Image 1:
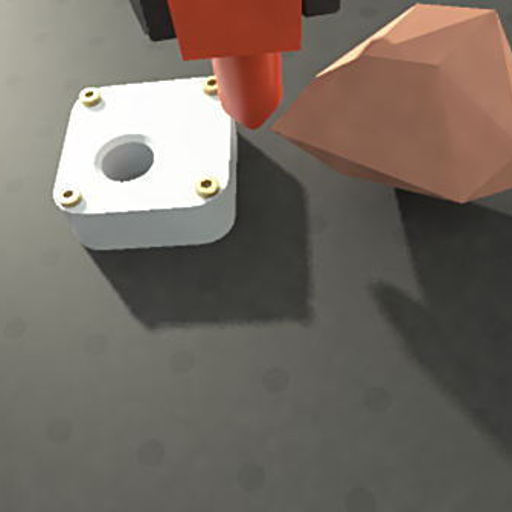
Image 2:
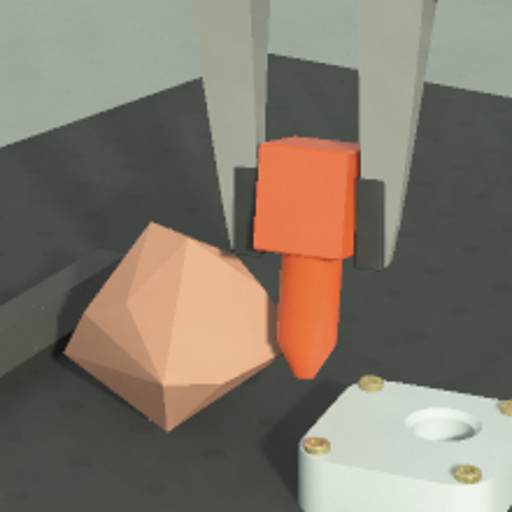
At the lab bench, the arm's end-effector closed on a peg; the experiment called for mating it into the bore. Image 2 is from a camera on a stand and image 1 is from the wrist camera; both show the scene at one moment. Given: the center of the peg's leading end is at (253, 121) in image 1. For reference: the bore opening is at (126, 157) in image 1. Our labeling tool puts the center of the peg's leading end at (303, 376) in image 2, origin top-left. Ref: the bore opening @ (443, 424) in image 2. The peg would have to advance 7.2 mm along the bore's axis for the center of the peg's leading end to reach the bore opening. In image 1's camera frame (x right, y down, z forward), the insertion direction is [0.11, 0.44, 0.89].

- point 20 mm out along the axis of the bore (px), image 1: (101, 94)
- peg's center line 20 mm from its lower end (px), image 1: (246, 61)
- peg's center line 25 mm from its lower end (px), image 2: (310, 280)
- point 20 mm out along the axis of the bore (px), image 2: (445, 350)
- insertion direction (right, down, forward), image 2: [0.02, 0.96, 0.27]
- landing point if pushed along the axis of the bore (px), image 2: (303, 402)
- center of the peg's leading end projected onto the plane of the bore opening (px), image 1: (255, 143)
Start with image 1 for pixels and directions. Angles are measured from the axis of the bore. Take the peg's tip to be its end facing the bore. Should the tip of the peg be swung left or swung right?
It should be swung left.
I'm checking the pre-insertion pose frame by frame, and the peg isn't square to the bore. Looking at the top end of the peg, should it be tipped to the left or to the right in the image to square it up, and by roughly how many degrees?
To the right, about 2°
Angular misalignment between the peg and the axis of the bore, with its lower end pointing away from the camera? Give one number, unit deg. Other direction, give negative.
12
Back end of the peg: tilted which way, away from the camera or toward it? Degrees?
Toward the camera, 12°
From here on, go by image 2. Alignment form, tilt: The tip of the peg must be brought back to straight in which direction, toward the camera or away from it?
The tip must be brought back 11° away from the camera.
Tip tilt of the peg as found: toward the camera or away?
As found, the tip is tilted 11° toward the camera.
